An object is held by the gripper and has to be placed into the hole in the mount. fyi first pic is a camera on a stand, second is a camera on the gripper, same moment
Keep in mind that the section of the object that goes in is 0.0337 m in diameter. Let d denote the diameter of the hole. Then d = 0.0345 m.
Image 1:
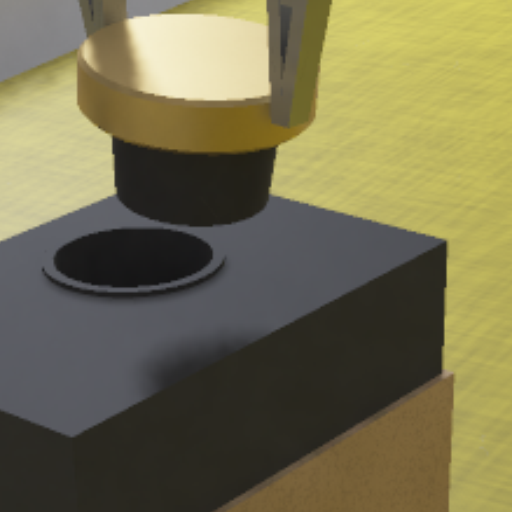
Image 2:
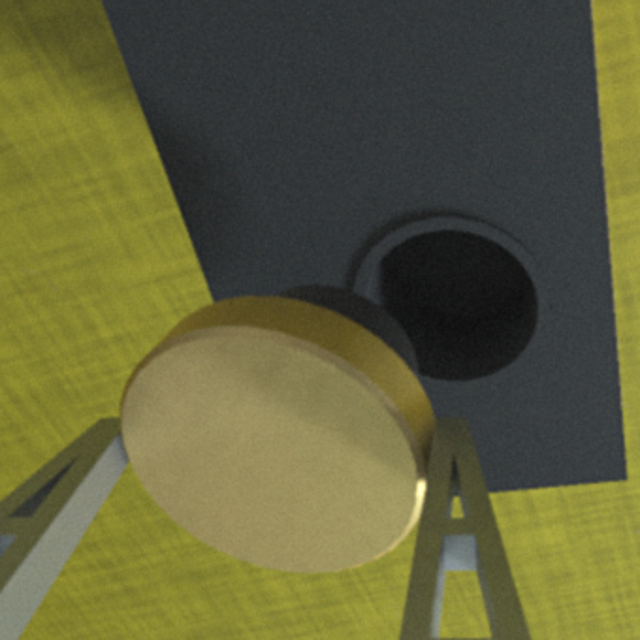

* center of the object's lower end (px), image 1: (192, 192)
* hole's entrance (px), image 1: (133, 256)
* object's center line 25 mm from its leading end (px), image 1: (198, 72)
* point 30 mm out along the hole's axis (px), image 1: (125, 118)
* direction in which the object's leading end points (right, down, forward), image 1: [-0.06, 0.80, 0.60]
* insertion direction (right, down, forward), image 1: [0.03, 0.85, 0.53]
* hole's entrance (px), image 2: (452, 309)
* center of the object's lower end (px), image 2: (332, 361)
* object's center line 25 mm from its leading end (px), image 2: (278, 450)
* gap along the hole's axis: 19 mm
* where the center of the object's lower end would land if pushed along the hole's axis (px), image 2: (352, 310)
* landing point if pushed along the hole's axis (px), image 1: (195, 280)

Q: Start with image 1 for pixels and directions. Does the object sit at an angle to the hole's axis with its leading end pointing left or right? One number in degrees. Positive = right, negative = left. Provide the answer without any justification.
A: -5

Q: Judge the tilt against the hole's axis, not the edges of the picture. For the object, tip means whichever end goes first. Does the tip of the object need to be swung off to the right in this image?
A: Yes.

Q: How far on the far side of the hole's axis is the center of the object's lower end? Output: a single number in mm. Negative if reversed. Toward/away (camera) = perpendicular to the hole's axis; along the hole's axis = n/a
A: -15

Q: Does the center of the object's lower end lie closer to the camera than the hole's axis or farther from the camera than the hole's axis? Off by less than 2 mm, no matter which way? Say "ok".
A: closer

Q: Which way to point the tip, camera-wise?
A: Toward the camera.

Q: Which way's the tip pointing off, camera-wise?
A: Away from the camera.

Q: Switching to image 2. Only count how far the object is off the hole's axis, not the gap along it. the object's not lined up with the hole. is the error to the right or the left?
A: to the left
